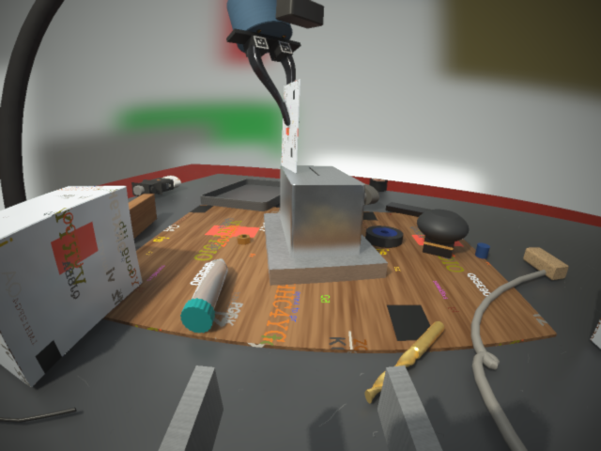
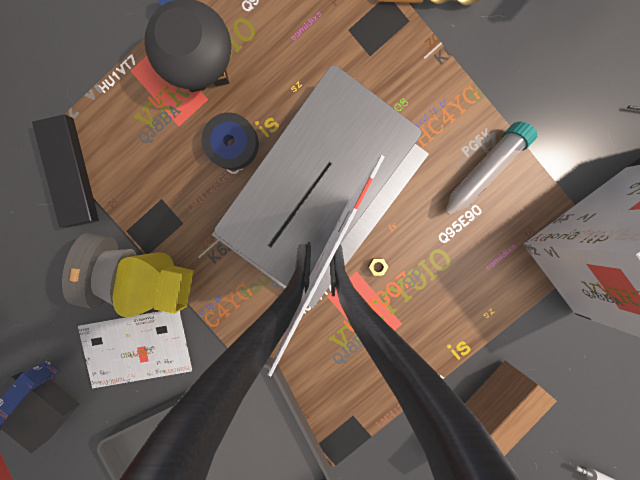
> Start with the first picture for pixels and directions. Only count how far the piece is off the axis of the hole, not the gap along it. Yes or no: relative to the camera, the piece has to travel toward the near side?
Yes

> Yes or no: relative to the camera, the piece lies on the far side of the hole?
Yes

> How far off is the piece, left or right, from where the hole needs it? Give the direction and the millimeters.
25 mm left

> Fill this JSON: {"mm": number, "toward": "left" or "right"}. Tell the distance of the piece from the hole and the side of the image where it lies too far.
{"mm": 25, "toward": "left"}
